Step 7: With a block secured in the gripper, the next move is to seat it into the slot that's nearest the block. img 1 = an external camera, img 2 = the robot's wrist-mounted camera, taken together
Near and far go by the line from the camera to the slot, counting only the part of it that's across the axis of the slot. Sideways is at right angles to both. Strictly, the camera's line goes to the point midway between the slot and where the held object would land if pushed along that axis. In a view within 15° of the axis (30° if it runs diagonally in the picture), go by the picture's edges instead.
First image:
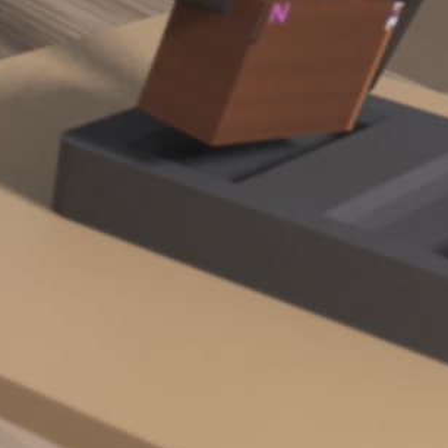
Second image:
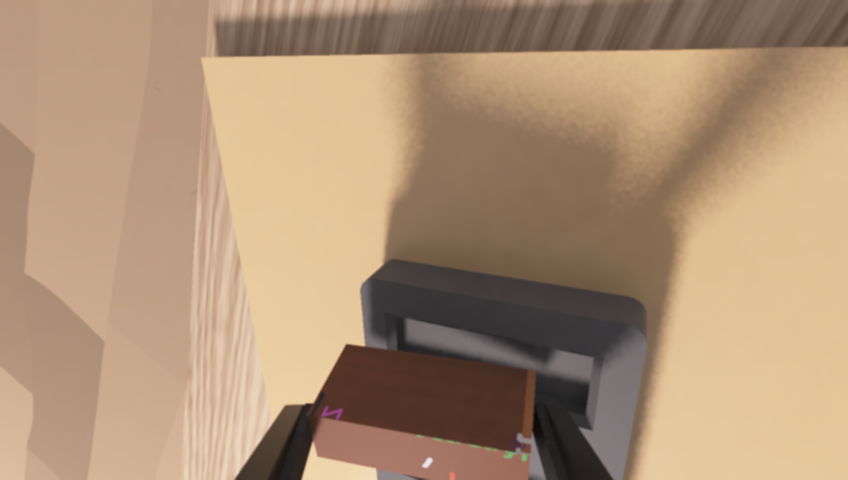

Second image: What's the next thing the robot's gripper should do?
Swing the block's tail end 11 deg left and 4 deg to the near side, pivoting on its leading end. Move the block 8.6 mm right and 5.8 mm to the near side. Then push it straight in.
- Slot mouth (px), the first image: (264, 129)
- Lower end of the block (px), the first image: (248, 119)
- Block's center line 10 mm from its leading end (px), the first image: (272, 59)
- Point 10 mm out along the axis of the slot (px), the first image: (275, 70)
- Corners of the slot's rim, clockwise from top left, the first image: (139, 145), (293, 88), (378, 114), (231, 177)
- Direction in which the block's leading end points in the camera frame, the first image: [-0.29, 0.88, 0.38]
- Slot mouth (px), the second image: (483, 368)
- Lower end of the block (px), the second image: (437, 377)
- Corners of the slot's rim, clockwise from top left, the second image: (391, 320), (592, 363), (584, 421), (395, 373)
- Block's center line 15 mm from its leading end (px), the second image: (422, 428)
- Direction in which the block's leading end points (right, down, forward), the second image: [0.24, -0.50, 0.83]
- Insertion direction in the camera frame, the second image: [0.39, -0.37, 0.84]
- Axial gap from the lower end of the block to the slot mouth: 4.5 mm
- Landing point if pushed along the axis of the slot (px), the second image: (444, 366)
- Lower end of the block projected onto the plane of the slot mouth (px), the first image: (243, 146)
